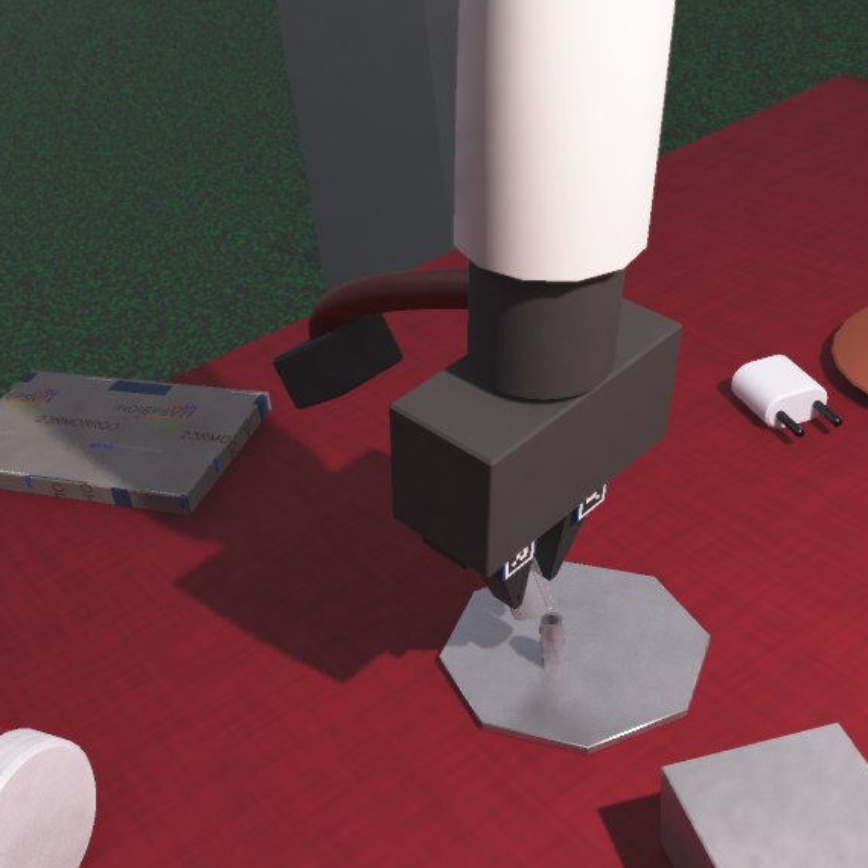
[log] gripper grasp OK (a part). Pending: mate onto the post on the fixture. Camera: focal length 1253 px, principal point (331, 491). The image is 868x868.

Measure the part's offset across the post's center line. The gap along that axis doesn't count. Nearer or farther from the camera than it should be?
farther
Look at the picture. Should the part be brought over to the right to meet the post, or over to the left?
right
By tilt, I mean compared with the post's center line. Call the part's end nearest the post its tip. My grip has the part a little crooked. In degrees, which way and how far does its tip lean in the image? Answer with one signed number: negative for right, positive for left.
-17.3°
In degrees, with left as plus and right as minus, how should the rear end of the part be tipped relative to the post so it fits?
-17.3°
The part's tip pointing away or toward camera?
toward
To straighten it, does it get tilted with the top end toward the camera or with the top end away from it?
Top toward
